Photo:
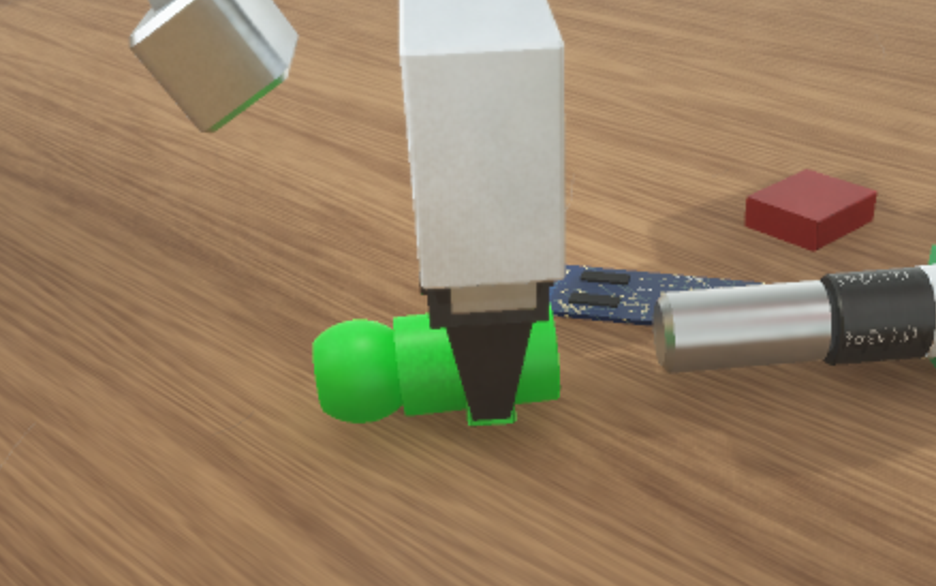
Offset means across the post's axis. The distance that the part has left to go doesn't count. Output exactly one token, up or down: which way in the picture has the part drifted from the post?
down
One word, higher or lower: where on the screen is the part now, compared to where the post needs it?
lower
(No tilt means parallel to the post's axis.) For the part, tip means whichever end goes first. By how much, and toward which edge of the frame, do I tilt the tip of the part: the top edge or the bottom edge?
2° toward the bottom edge
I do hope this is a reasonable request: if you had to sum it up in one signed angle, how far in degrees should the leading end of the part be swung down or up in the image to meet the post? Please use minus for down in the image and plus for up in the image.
-2°
